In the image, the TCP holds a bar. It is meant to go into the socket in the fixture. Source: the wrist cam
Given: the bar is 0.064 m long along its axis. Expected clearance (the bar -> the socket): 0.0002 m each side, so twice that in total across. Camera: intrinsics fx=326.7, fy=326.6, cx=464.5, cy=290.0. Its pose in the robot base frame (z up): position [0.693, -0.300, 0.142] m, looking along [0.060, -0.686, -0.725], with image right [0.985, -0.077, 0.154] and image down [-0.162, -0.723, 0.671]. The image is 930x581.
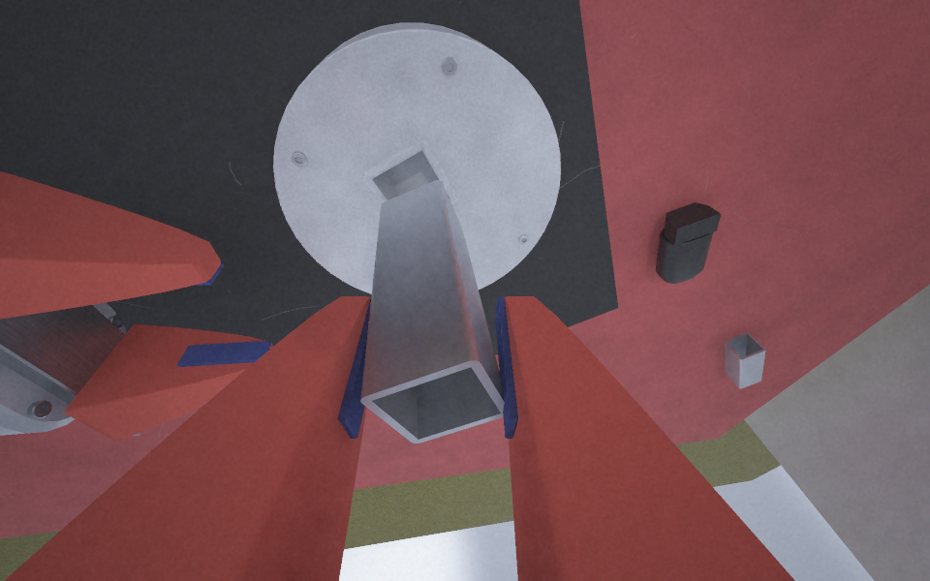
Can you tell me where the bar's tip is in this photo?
[423, 218]

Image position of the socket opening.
[412, 190]

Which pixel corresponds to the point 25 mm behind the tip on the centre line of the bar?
[428, 267]

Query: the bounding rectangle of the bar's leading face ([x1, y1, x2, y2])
[378, 178, 463, 253]

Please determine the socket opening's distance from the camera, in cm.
12.5 cm

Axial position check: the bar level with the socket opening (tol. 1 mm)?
No

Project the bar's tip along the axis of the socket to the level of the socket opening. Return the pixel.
[419, 188]

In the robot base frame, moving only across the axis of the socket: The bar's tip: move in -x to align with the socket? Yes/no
Yes

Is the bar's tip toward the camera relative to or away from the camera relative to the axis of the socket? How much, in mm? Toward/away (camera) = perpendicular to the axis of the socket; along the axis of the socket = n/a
Toward, 0.5 mm

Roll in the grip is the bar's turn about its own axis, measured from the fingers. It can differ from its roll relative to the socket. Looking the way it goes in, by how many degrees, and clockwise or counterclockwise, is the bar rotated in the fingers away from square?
It's rotated 20.3° counterclockwise away from square.

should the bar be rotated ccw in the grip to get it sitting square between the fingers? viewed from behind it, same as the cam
no

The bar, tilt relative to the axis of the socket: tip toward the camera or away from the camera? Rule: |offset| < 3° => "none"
none

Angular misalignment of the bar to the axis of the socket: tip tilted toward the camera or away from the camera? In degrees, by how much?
Away, 0.8°

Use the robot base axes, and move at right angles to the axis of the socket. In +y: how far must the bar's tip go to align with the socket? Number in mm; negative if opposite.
-0.3

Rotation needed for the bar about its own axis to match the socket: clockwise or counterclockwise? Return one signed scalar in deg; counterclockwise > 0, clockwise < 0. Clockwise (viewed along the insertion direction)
5.5

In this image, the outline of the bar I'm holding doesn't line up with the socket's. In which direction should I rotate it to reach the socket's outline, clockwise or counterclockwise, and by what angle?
Counterclockwise, 5.5°.

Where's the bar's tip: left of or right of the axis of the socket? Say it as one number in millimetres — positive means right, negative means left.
2.7

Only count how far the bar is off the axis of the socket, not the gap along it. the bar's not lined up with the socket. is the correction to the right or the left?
to the left

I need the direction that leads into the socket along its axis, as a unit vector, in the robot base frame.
[0.00, 0.00, -1.00]

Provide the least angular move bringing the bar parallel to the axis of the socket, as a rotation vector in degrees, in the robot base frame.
[1, 1, 0]

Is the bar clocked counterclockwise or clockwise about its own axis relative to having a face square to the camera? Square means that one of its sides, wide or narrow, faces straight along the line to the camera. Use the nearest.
Counterclockwise

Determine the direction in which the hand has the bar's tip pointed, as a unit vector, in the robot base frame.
[0.01, -0.02, -1.00]
